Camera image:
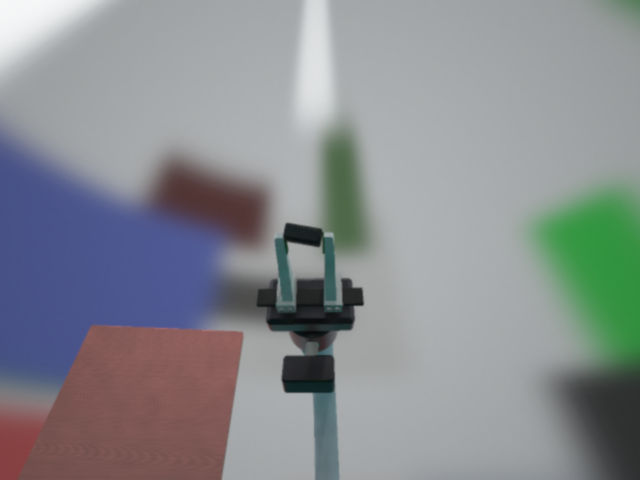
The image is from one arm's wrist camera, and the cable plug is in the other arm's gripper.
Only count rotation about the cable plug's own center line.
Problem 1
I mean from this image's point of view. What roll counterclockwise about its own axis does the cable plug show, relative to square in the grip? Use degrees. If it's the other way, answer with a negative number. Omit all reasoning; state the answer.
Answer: -11

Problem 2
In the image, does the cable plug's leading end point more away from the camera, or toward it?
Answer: Toward
